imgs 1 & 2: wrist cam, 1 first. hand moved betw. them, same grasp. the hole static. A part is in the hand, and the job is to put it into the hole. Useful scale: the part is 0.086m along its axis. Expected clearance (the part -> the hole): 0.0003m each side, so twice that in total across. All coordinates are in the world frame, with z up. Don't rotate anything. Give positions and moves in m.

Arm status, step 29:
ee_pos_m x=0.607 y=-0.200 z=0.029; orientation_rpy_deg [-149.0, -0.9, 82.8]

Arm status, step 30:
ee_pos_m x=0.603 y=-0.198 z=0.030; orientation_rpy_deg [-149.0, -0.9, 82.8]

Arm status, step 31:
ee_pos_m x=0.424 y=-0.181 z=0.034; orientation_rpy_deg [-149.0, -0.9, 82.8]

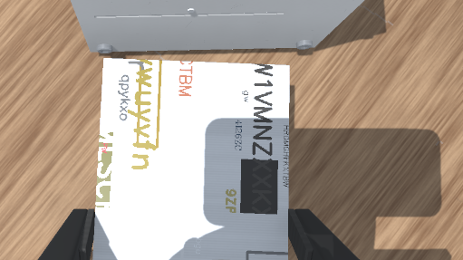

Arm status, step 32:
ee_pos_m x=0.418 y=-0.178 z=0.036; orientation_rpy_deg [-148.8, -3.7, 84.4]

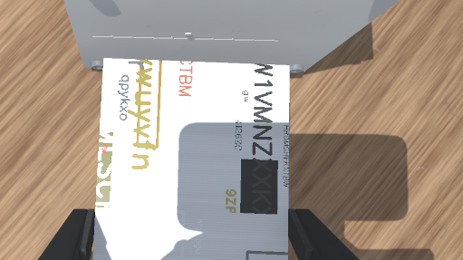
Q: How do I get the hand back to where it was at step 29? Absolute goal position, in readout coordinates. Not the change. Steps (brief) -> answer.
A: Now at x=0.418 y=-0.178 z=0.036
Move by x=0.189 y=-0.022 z=-0.007
x: 0.418 + 0.189 = 0.607
y: -0.178 - 0.022 = -0.200
z: 0.036 - 0.007 = 0.029
Final answer: x=0.607 y=-0.200 z=0.029
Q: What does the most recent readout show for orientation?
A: [-148.8, -3.7, 84.4]
